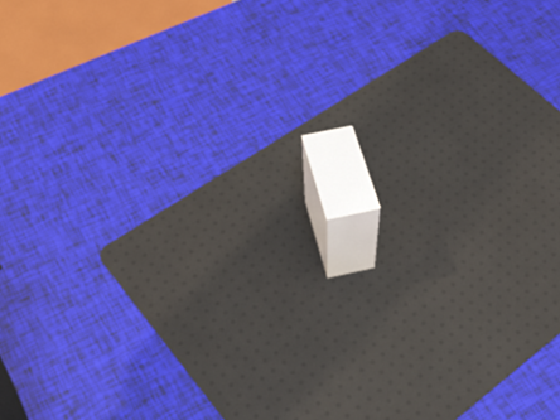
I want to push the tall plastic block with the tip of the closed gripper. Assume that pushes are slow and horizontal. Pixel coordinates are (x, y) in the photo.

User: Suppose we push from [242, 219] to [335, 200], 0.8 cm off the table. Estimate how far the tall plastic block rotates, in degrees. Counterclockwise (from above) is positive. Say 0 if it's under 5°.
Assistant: -30
